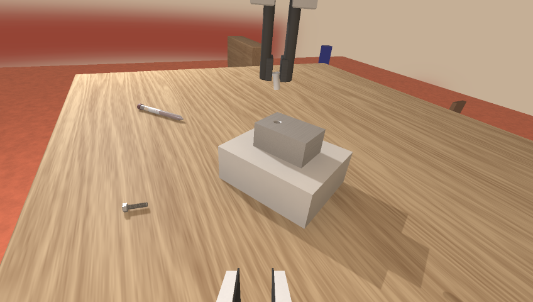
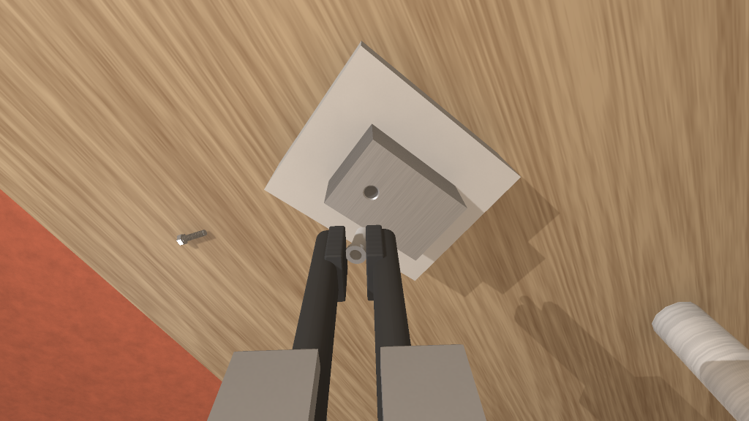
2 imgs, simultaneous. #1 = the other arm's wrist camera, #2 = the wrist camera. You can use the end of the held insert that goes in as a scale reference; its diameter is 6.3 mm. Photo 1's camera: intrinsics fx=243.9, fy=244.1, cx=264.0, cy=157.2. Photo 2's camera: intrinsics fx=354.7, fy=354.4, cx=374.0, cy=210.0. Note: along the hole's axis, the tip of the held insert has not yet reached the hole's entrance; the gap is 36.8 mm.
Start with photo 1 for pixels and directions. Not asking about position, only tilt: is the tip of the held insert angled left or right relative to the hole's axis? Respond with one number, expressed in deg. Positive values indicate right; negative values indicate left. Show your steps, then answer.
Tip at (277, 89)
10 mm back along its center line: (276, 79)
If it were straight, that would be at (278, 79)
The difference has a component of 1.8 px left
At about 1.01 px/mm, that's 1.8 / 1.01 = 1.8 mm
Its back end leans asin(1.8 / 10) = 10° that way, so its tip points right
Final answer: 10
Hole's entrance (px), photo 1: (277, 122)
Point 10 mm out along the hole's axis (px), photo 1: (278, 113)
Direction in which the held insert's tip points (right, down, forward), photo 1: [0.11, 0.84, 0.54]
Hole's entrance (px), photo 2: (371, 192)
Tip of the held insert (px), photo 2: (363, 233)
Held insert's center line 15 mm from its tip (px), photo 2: (356, 253)
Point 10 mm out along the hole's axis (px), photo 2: (371, 201)
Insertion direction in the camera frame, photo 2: [-0.03, -0.48, 0.88]
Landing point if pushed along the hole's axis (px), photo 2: (363, 195)
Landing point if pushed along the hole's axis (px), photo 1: (273, 122)
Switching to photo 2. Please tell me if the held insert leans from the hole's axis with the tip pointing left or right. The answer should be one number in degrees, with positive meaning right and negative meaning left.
10
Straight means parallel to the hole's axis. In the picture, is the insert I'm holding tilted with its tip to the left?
No
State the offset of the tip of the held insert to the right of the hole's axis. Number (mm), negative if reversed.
-4.1
